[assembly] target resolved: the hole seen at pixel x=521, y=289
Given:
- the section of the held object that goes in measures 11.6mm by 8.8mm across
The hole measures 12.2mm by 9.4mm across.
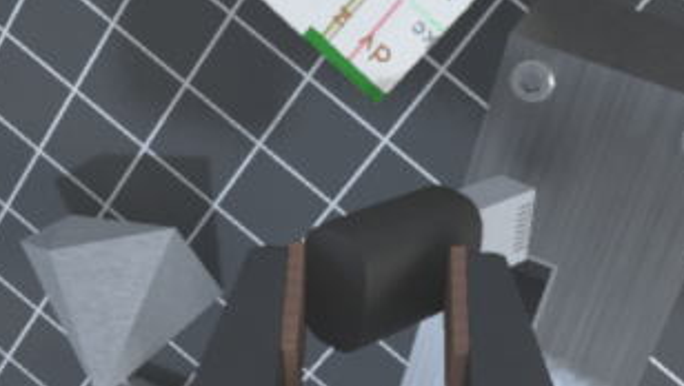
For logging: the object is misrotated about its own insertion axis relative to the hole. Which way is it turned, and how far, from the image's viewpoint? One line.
counterclockwise 12 degrees

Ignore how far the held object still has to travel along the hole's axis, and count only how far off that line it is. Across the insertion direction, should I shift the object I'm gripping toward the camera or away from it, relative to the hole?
I should shift it away from the camera.

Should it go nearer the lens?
No

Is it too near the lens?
Yes

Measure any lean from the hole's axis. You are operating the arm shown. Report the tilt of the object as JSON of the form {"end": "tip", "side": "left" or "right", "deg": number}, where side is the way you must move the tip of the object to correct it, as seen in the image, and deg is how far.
{"end": "tip", "side": "left", "deg": 25}

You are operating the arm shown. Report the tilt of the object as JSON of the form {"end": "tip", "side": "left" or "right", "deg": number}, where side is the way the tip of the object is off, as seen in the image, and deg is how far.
{"end": "tip", "side": "right", "deg": 25}
